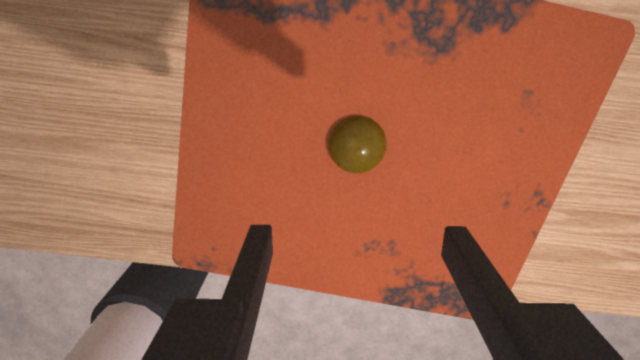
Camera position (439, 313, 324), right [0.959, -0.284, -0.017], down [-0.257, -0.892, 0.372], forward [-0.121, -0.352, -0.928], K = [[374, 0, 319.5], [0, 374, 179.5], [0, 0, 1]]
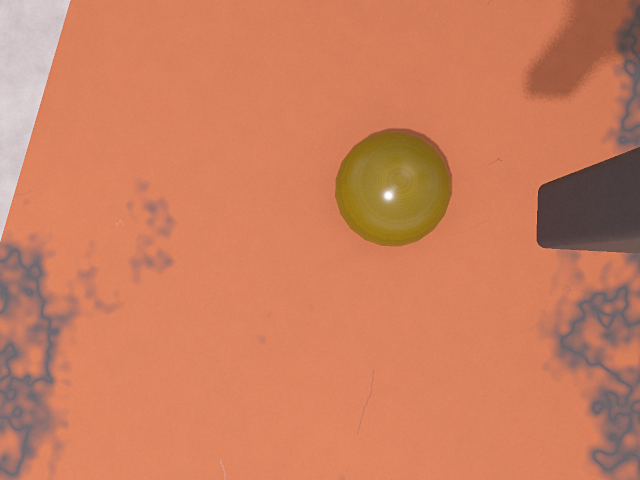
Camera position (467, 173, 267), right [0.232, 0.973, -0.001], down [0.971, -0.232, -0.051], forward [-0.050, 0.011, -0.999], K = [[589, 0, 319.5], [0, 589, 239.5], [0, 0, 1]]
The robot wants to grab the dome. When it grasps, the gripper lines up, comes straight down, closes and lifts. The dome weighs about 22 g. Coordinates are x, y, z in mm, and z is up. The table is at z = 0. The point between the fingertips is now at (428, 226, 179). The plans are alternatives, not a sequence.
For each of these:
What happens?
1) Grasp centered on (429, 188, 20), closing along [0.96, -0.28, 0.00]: The fingers miss it, and close on air.
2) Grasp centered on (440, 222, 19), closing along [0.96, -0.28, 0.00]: It slips out of the fingers as they lift.
